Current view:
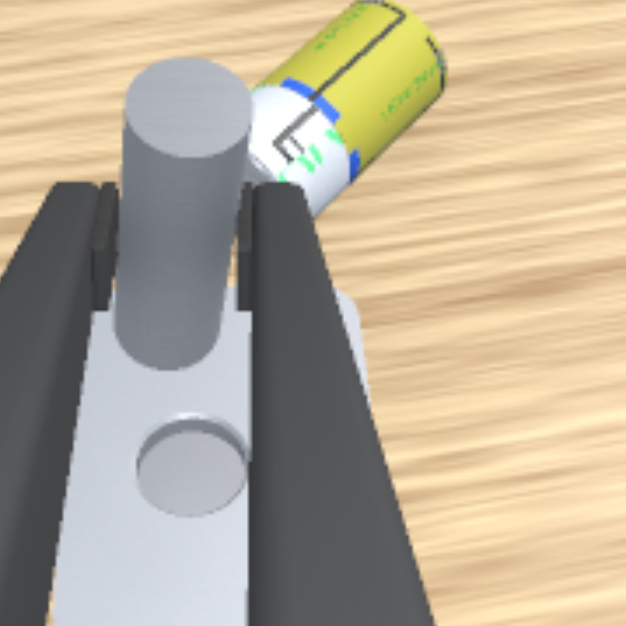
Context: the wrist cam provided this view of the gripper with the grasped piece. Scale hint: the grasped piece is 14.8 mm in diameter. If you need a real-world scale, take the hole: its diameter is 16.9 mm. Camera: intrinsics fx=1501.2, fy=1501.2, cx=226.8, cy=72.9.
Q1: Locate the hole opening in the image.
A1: [190, 462]

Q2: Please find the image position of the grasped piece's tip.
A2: [167, 323]

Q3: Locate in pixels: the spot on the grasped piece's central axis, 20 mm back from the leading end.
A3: [175, 242]

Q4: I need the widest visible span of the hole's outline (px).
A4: 110

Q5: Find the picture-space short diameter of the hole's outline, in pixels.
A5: 96

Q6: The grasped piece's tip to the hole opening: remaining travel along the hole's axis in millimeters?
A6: 32 mm

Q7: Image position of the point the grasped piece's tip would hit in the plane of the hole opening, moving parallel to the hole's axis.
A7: [175, 452]

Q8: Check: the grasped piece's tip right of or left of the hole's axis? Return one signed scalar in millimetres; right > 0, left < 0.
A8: -2

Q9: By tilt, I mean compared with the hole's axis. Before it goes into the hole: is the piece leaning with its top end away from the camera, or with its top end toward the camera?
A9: toward

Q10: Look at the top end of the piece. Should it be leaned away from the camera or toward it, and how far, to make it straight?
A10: Away from the camera, 6.9 degrees

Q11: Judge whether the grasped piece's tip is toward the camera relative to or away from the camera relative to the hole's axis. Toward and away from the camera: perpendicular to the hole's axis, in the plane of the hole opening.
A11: Away

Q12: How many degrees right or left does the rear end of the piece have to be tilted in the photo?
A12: 5.0° left.
